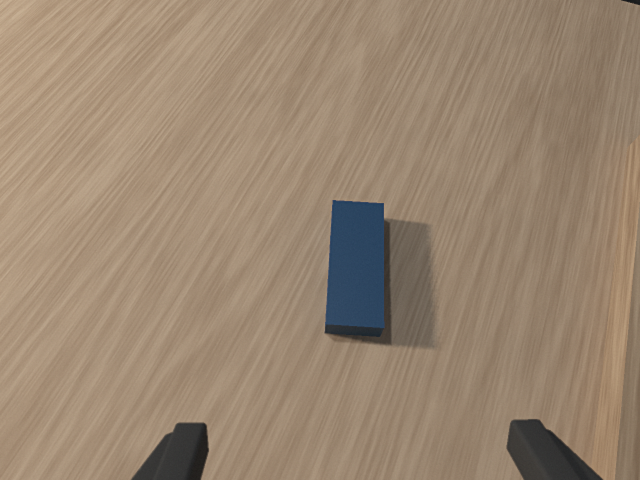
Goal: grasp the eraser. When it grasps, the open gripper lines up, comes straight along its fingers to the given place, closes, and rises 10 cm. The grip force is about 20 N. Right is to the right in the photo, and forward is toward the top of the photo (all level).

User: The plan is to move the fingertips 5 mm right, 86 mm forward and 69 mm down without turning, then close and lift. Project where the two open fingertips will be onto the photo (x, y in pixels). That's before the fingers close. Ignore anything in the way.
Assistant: (274, 230) and (420, 230)

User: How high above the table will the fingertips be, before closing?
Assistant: 16 mm

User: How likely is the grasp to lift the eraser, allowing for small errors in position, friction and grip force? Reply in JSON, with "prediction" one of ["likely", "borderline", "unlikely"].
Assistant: {"prediction": "unlikely"}
